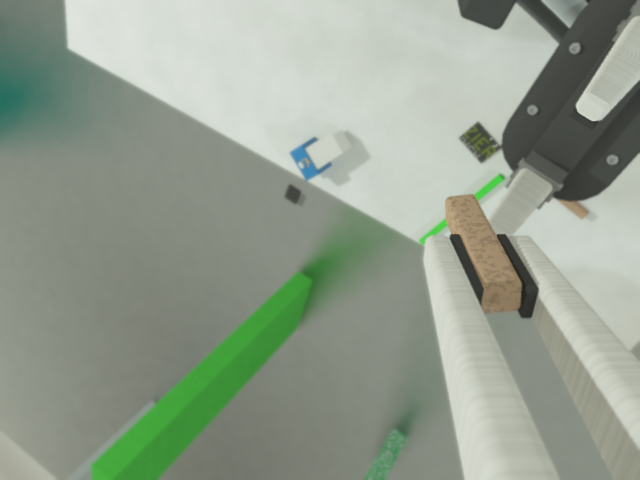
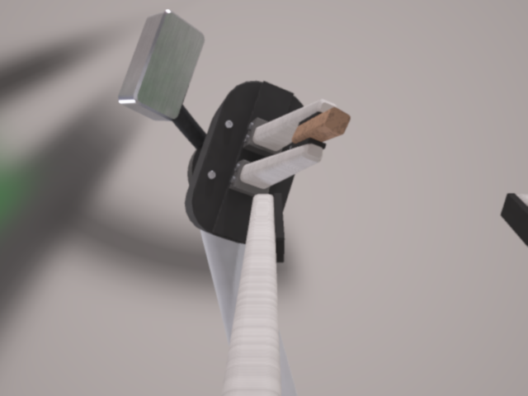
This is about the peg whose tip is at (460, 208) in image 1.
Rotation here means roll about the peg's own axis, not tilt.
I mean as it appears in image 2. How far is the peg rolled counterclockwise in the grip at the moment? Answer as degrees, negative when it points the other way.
-8
